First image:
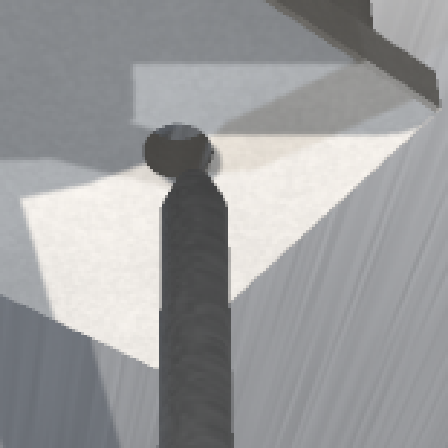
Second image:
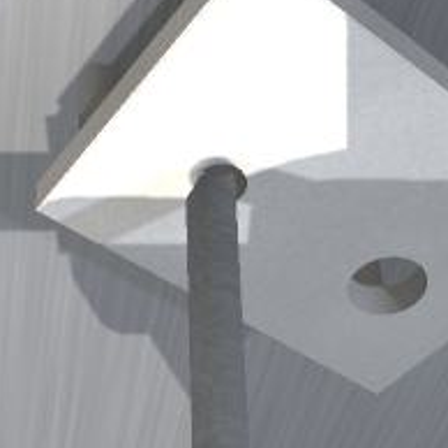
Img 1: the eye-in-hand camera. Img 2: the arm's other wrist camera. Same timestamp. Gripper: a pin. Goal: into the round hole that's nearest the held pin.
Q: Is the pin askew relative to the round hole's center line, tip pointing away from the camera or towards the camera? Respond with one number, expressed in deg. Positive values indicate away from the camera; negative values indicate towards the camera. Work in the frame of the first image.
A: 0
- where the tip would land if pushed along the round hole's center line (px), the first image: (194, 167)
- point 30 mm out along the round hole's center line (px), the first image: (177, 405)
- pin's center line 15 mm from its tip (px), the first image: (195, 301)
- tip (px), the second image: (210, 182)
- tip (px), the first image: (194, 181)
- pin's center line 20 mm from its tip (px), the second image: (214, 302)
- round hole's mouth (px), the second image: (221, 184)
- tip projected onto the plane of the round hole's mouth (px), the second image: (209, 172)
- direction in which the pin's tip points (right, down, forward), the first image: [0.00, -0.84, 0.55]
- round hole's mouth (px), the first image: (177, 152)
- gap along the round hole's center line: 1.8 mm
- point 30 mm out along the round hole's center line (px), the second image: (229, 367)
